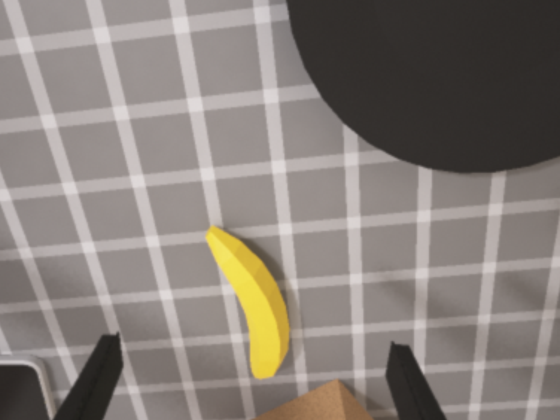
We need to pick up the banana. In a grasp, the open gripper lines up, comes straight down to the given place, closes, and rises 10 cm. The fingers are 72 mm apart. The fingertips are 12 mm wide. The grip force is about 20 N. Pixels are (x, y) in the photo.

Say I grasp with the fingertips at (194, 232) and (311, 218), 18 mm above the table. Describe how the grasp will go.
The fingers miss it, and close on air.
